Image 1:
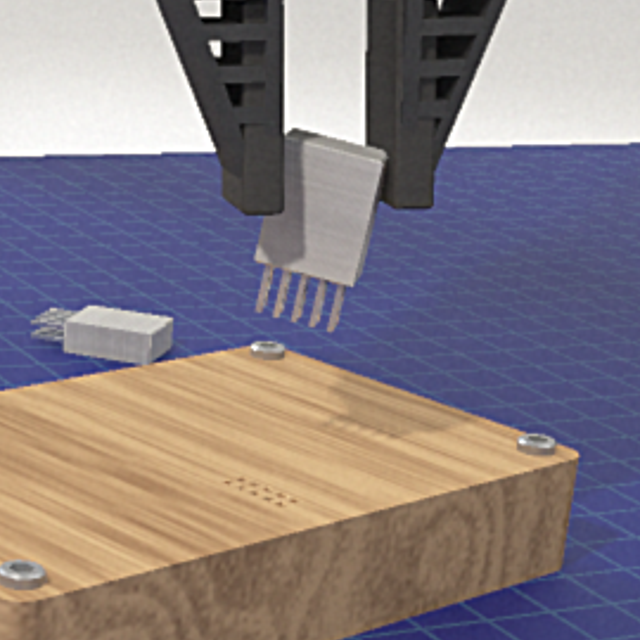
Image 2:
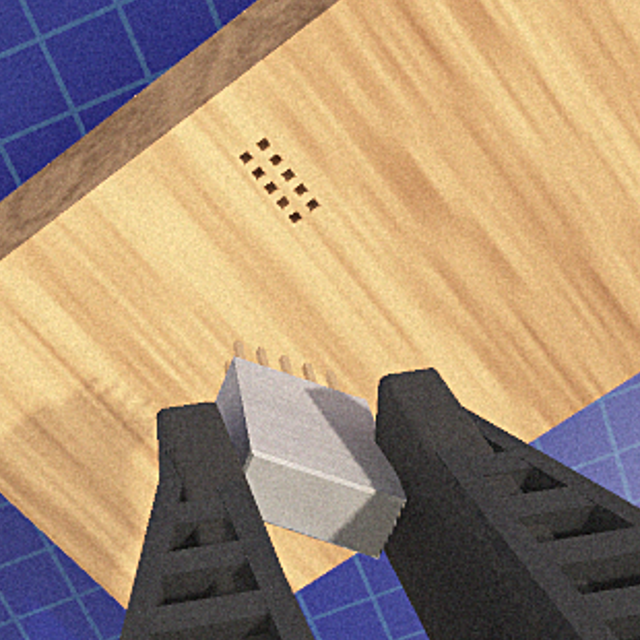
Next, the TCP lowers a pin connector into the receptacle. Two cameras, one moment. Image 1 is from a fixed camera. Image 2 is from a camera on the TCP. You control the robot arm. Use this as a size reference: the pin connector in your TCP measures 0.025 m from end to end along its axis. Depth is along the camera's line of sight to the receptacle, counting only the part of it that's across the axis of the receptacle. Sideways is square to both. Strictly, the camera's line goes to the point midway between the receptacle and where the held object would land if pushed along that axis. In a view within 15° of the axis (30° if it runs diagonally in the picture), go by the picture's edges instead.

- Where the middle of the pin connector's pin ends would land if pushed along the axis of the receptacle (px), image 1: [281, 463]
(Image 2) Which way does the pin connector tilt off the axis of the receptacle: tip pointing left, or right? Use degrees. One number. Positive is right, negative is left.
3
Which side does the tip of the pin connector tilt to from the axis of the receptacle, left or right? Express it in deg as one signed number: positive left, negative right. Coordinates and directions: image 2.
-3
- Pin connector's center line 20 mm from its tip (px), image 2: [307, 475]
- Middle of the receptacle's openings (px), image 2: [279, 182]
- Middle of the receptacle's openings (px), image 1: [261, 491]
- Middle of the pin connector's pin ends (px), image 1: [296, 318]
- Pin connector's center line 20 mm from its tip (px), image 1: [329, 177]
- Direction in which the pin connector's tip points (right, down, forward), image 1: [-0.18, 0.88, 0.45]
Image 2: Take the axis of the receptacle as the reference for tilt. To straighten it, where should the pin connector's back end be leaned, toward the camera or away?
It should be leaned away from the camera.
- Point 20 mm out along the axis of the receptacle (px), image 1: [275, 347]
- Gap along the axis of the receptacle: 21 mm
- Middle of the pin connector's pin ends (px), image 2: [279, 368]
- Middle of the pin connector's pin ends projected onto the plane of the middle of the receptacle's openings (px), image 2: [240, 274]
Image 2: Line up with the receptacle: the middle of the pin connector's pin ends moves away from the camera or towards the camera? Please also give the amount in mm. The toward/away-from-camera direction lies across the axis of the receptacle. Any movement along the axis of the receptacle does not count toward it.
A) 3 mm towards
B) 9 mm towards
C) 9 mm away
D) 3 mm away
B
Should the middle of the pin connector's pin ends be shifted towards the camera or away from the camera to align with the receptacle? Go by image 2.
Towards
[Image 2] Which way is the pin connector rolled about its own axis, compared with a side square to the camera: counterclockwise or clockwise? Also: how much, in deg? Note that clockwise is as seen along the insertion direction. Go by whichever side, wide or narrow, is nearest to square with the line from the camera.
Clockwise, 35 degrees
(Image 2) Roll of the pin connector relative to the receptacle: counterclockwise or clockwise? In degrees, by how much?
Counterclockwise, 32 degrees
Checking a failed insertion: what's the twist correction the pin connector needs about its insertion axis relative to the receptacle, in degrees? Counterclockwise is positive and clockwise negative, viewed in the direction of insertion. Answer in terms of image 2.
-32°
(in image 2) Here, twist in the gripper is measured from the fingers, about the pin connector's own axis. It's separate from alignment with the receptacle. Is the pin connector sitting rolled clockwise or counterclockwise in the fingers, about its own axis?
Clockwise
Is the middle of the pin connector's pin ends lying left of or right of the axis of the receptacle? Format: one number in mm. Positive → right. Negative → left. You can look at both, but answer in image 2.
-9
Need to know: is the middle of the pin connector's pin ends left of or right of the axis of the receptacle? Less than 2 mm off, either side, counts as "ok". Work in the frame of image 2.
Left
